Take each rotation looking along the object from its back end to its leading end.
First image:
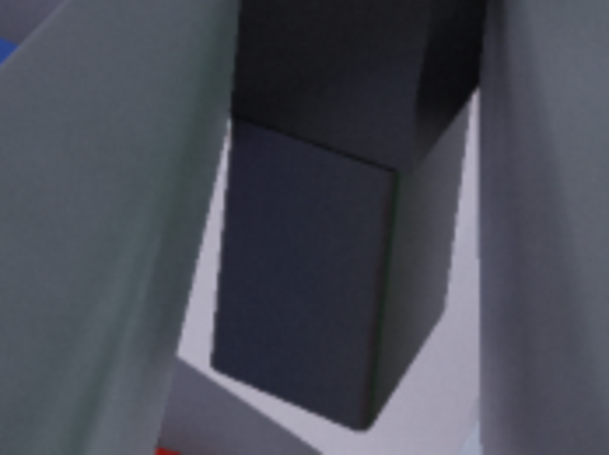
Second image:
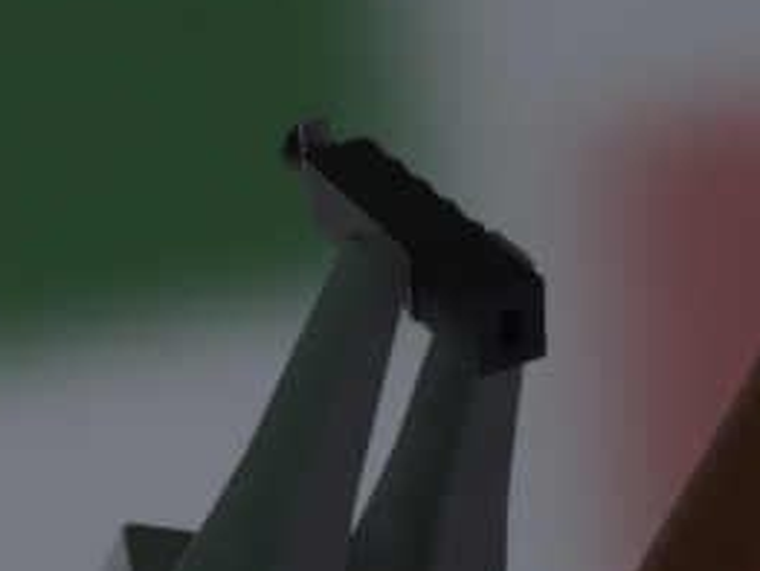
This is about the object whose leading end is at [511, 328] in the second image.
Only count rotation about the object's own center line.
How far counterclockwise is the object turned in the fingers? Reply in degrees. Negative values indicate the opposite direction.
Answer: -20
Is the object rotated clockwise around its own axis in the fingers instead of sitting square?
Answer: Yes
